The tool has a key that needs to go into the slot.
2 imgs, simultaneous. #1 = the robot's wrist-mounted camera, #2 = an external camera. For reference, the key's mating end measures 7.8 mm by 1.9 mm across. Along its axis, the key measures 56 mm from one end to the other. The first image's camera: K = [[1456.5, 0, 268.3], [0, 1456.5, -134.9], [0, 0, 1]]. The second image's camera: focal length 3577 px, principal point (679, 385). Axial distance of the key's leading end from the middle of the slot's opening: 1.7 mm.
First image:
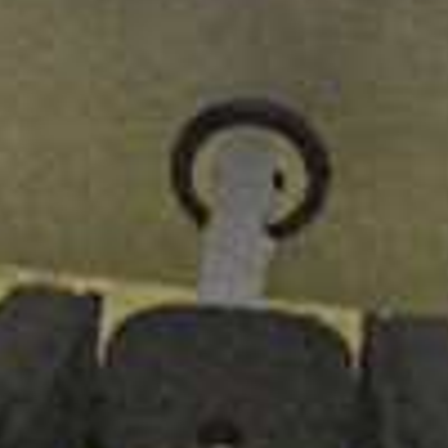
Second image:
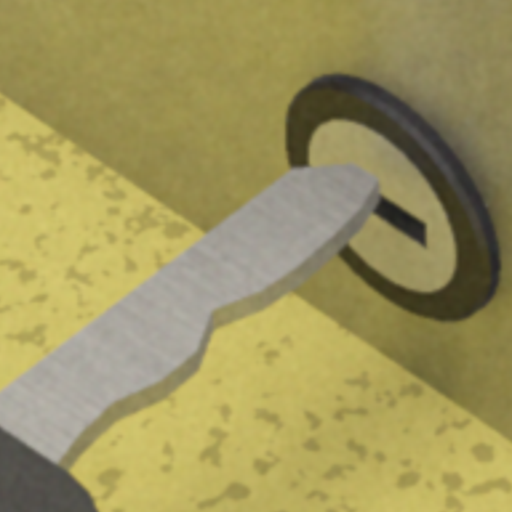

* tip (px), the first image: (253, 155)
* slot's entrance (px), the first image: (249, 177)
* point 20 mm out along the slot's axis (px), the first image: (232, 273)
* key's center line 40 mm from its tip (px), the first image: (229, 369)
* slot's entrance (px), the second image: (382, 206)
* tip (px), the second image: (366, 180)
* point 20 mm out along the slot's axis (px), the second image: (170, 366)
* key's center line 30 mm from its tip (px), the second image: (44, 430)
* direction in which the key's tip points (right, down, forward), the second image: [0.63, -0.56, 0.55]
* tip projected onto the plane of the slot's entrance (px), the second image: (383, 168)
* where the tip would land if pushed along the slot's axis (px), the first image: (254, 148)
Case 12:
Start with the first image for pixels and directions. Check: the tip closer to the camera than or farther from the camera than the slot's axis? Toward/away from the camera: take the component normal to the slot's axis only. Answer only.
closer
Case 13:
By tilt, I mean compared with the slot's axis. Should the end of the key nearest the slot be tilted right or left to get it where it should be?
right
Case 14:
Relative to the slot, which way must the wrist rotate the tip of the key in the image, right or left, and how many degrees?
Right, 2 degrees
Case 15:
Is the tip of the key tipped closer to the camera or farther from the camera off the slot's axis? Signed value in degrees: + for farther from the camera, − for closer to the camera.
1
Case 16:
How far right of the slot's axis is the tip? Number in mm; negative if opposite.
0.1
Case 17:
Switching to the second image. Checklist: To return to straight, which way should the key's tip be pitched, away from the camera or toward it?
The tip should be pitched 2° toward the camera.
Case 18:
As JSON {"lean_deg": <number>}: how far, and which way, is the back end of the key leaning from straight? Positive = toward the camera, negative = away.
{"lean_deg": 2}
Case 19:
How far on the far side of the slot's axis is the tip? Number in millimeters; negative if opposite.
-3.4
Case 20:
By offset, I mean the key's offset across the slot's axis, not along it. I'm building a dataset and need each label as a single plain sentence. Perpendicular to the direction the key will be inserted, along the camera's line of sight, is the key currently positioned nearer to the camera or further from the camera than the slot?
It is positioned nearer to the camera.
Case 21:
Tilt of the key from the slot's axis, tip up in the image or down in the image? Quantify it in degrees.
up, 1 degree
